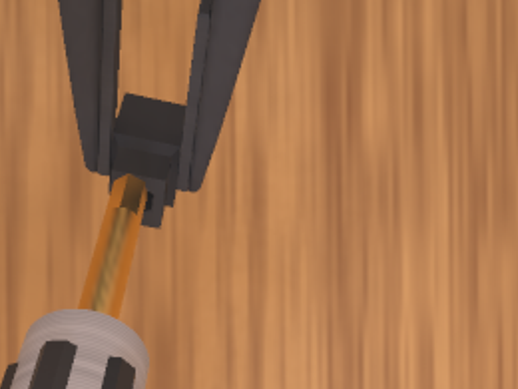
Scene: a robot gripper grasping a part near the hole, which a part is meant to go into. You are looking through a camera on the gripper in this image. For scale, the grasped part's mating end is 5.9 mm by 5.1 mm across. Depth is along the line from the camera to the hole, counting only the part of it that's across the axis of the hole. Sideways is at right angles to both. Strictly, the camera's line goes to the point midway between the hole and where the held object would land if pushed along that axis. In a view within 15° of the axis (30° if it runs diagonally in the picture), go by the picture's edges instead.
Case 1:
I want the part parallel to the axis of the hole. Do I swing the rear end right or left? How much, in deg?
0°
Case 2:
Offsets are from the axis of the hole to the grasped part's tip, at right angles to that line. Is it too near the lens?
Yes
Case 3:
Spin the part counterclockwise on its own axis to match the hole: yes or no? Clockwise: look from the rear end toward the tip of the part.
No
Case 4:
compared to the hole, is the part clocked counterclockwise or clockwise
counterclockwise
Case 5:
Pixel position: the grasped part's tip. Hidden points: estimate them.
[131, 187]
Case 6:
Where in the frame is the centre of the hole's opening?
[136, 200]
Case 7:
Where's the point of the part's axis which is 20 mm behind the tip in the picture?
[111, 261]
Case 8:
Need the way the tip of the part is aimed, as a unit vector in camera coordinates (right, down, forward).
[0.00, -0.74, 0.68]
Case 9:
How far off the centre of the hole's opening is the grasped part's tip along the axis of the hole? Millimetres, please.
10 mm
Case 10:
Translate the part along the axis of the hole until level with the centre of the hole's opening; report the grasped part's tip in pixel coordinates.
[139, 155]
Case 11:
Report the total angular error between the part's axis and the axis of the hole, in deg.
0
